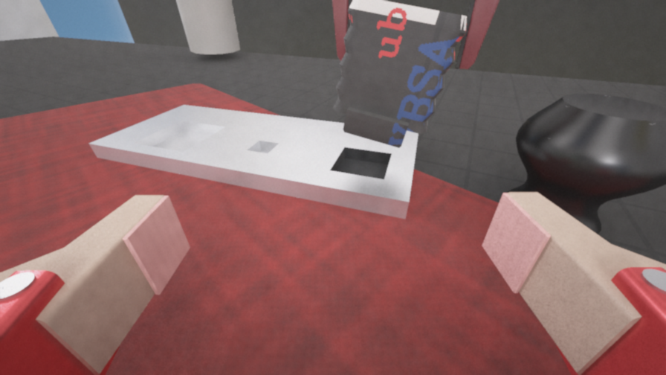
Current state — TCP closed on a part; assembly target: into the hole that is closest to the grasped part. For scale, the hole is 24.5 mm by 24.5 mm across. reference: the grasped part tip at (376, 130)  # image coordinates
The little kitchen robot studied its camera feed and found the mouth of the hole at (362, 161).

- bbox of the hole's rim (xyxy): [329, 146, 391, 179]
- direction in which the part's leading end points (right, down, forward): [-0.15, 0.80, 0.58]
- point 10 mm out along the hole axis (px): (363, 142)
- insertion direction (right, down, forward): [0.01, 0.82, 0.58]
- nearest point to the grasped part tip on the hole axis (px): (364, 129)
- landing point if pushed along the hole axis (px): (373, 162)
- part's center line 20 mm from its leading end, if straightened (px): (381, 81)

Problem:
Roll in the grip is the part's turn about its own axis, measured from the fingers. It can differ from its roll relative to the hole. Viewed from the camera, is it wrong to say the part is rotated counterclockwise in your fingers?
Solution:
No

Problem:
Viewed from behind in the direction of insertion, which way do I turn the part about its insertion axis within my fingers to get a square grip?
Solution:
Clockwise

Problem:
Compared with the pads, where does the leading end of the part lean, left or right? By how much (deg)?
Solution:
9 degrees left

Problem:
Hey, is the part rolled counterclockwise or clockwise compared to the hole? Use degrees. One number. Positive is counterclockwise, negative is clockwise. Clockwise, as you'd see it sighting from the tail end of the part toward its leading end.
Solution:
-1

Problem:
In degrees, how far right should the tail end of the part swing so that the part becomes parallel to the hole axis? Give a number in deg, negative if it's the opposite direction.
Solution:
-9

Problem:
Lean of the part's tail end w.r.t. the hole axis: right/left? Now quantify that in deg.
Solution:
9 degrees right
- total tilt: 9 degrees
